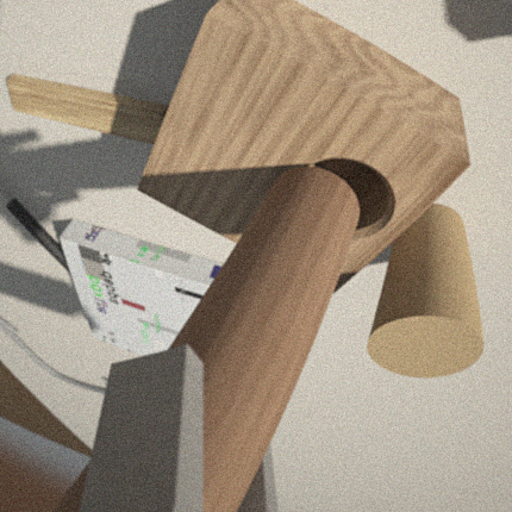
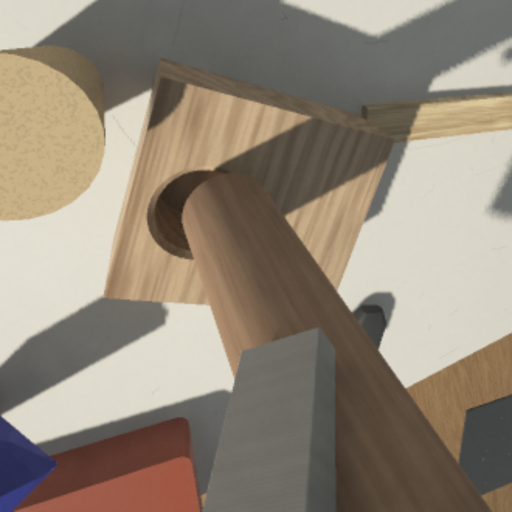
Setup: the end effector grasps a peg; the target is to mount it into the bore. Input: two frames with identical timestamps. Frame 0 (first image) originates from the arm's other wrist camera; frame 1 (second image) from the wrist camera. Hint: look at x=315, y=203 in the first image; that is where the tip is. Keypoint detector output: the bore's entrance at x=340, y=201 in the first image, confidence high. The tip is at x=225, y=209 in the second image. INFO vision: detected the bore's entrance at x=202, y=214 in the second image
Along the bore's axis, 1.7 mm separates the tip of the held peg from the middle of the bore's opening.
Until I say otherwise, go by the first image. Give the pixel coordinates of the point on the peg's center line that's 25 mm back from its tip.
x=286, y=263
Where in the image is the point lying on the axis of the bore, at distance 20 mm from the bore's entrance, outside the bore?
x=329, y=255
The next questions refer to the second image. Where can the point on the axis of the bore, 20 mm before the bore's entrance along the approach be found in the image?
x=209, y=250
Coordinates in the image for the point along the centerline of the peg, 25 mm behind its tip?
x=251, y=258
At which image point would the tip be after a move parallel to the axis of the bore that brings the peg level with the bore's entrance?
x=225, y=207
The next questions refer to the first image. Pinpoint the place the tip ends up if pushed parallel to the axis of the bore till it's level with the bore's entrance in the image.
x=316, y=199
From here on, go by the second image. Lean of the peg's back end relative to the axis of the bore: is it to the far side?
Yes
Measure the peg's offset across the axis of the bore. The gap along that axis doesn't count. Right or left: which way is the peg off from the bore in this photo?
It's off to the right.
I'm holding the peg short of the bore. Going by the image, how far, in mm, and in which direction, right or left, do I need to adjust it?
6.8 mm, left
